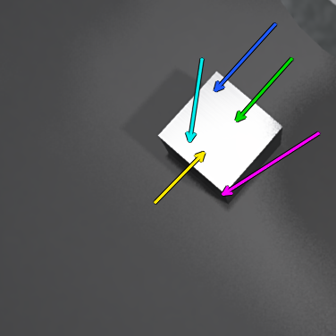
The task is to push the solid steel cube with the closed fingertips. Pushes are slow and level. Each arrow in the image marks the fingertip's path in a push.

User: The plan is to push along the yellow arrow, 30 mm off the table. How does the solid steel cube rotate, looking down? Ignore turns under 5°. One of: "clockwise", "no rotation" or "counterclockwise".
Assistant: no rotation
